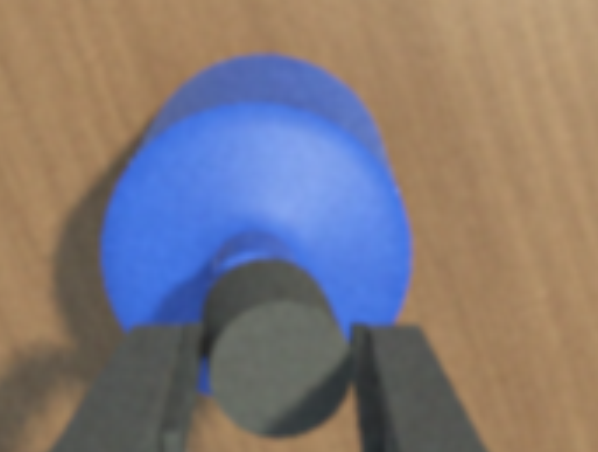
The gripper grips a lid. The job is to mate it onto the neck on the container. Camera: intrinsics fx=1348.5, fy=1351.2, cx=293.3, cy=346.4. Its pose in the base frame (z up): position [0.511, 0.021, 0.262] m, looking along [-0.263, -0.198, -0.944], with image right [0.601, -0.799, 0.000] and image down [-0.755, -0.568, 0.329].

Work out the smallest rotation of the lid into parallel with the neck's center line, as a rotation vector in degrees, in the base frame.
[-6, -4, 0]
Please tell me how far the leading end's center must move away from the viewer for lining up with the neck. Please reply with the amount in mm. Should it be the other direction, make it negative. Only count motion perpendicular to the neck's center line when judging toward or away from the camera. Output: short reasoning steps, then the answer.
Leading end at [265, 319], neck at [252, 296]
Gap along the axis ≈ 13.2 mm
Pushed straight on, it lands at [267, 291]
Its miss has a component of 6.8 px toward the viewer
Scale that way ≈ 6.75 px/mm
Offset = 6.8 / 6.75 = 1.0 mm
=> 1.0
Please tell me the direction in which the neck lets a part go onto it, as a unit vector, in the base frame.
[0.00, 0.00, -1.00]
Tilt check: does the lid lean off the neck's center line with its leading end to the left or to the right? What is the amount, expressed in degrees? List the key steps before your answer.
Leading end at [265, 319]
10 mm back along its center line: [273, 344]
If it were straight, that would be at [263, 344]
The difference has a component of 9.5 px to the right
At about 7.95 px/mm, that's 9.5 / 7.95 = 1.2 mm
Its back end leans asin(1.2 / 10) = 7° that way, so its leading end points to the left
=> 7° left
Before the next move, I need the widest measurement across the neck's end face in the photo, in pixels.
91
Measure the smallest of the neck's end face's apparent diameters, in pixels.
86
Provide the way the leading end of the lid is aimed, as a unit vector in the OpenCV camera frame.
[-0.12, -0.33, 0.94]
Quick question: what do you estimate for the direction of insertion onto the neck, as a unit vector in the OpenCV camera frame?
[0.00, -0.33, 0.94]
